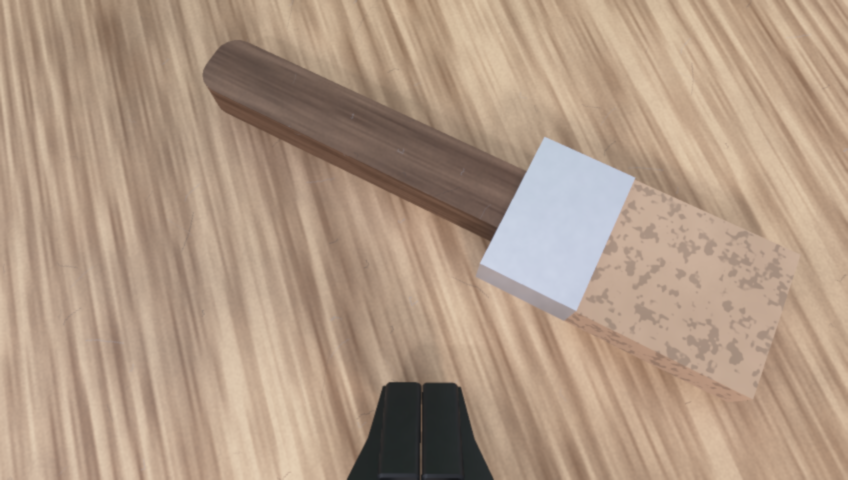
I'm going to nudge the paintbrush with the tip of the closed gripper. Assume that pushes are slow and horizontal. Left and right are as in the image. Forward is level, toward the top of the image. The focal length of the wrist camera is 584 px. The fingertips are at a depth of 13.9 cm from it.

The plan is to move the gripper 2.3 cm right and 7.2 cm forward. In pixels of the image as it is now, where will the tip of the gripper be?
(505, 134)

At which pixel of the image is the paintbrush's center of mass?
(515, 210)

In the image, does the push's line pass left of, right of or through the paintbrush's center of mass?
Left of it

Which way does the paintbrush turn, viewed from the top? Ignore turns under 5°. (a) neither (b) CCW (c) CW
c
